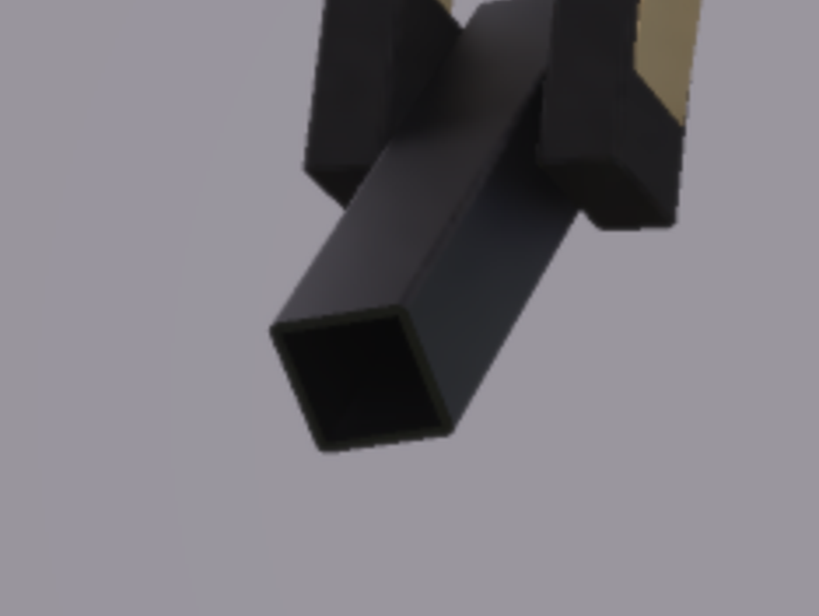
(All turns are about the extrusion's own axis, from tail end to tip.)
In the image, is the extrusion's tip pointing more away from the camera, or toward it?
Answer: toward
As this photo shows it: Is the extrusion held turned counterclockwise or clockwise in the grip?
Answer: counterclockwise
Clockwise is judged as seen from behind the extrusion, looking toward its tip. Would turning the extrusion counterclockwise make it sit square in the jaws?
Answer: yes
